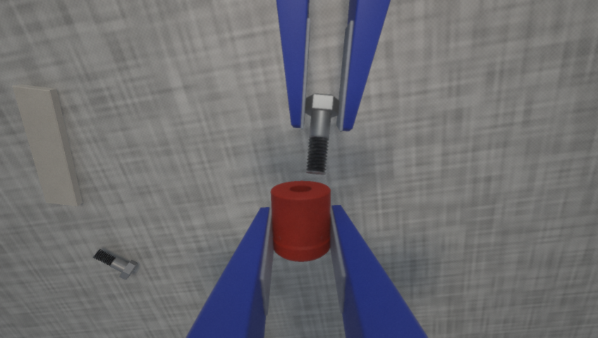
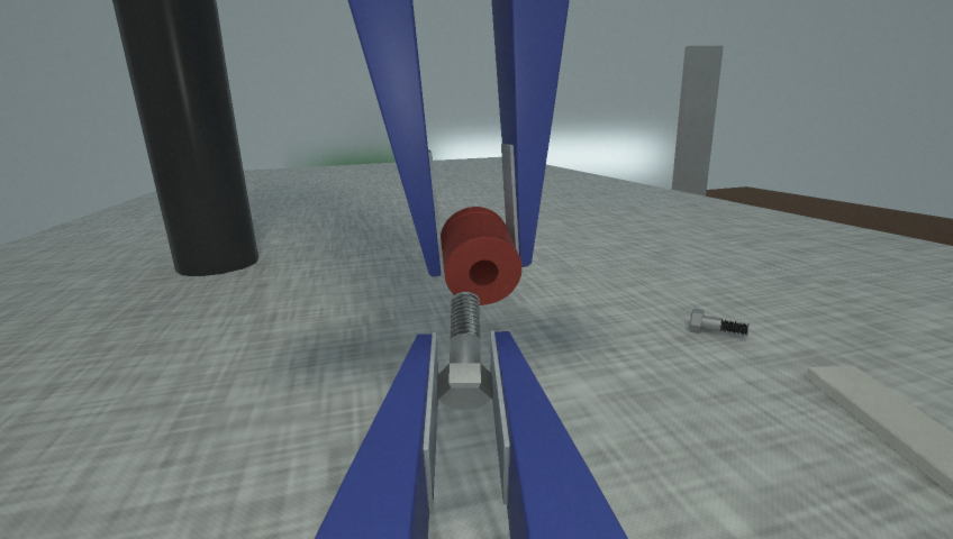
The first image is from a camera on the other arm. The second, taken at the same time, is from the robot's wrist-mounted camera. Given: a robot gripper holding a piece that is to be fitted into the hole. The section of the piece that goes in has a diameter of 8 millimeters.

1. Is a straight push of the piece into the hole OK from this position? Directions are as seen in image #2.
Not yet. Swing the piece's back end 9° to the right and 18° nearer to the camera, pivoting on its leading end. Shift the piece 6.6 mm to the right and 4.7 mm nearer to the camera. Then guide it straight in.
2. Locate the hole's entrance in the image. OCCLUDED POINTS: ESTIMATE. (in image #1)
(300, 188)
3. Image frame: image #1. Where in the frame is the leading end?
(315, 173)
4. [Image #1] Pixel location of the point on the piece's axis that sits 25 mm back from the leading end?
(321, 110)
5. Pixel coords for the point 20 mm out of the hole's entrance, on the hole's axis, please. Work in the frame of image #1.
(299, 134)
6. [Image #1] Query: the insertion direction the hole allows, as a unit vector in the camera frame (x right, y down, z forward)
[0.02, 0.97, 0.24]
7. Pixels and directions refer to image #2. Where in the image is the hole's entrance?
(483, 273)
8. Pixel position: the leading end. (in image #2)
(465, 299)
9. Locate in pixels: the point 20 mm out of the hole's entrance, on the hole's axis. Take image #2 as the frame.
(494, 312)
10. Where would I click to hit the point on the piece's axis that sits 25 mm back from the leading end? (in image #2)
(465, 381)
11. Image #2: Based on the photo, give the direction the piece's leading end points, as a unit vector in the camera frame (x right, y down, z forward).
[-0.01, -0.74, 0.67]
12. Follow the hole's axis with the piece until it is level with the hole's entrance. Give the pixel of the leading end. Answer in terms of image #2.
(464, 292)
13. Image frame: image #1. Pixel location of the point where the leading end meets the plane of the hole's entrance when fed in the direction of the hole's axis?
(315, 184)
